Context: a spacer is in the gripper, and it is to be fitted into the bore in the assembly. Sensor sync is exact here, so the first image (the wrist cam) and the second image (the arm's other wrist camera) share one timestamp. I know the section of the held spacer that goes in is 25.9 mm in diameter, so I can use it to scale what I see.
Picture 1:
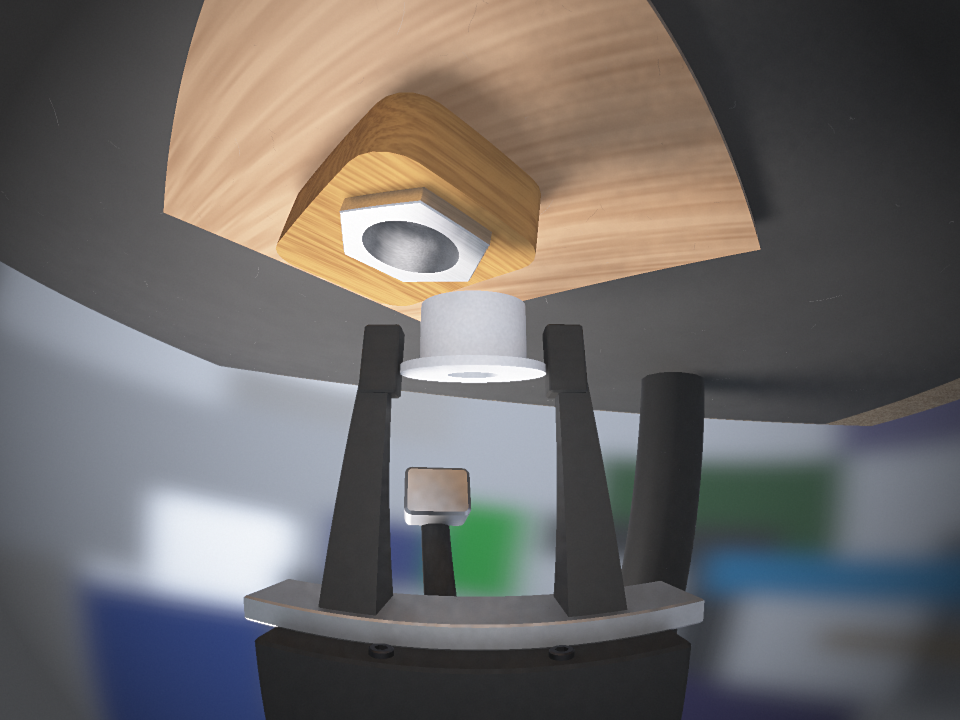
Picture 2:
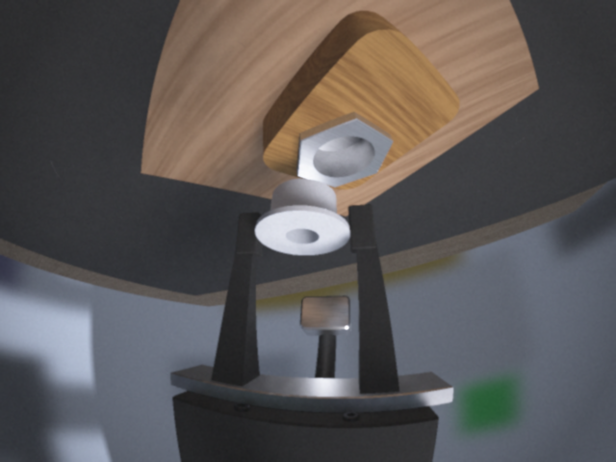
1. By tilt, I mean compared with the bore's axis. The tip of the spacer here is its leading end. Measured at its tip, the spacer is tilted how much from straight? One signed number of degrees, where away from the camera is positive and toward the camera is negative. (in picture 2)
+6.6°
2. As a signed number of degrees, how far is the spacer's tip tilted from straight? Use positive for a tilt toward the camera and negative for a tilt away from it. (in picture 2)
-6.6°
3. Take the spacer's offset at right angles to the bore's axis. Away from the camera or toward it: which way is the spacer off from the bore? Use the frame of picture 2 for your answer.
away
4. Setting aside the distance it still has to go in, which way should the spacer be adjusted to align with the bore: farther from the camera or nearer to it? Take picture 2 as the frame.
Nearer
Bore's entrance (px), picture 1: (409, 249)
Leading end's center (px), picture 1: (473, 307)
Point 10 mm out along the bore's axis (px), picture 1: (401, 281)
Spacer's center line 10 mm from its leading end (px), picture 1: (473, 346)
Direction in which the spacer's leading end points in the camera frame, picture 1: [0.00, -0.99, 0.15]
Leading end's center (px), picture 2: (304, 199)
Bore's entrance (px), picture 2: (344, 158)
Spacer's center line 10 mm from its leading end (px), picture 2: (303, 220)
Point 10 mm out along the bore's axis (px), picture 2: (349, 177)
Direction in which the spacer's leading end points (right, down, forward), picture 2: [0.03, -0.88, 0.48]
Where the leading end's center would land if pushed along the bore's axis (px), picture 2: (299, 169)
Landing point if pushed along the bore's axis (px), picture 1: (481, 254)
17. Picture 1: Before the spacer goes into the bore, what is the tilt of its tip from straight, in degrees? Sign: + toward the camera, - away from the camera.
+5.0°
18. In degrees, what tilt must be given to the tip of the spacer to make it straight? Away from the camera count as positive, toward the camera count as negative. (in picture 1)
+5.0°
